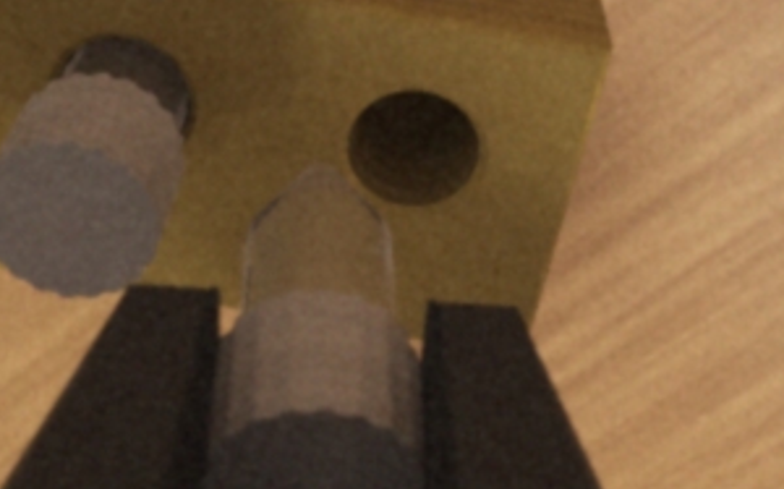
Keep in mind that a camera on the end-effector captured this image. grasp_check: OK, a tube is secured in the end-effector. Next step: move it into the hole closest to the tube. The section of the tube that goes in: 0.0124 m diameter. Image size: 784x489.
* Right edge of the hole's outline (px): (479, 160)
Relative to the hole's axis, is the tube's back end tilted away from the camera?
Yes
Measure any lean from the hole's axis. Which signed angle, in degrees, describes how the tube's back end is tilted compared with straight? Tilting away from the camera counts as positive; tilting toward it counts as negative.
+3°
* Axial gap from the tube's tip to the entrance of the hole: 8.7 mm
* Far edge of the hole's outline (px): (405, 210)
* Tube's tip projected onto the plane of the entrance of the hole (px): (327, 131)
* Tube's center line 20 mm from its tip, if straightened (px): (299, 302)
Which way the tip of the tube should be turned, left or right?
It should be turned to the right.
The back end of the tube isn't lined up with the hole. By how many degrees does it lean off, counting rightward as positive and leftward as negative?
+4°
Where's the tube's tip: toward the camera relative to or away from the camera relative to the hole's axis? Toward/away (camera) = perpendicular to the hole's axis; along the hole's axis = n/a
Toward
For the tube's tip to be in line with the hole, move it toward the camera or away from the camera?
Away
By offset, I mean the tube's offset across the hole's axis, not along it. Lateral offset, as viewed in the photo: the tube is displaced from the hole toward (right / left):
Left
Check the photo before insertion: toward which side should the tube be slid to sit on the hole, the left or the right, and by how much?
The right, 8.4 mm
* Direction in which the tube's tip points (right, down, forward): [-0.01, -0.56, 0.83]
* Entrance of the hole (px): (412, 153)
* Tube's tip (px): (320, 175)
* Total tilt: 5 degrees
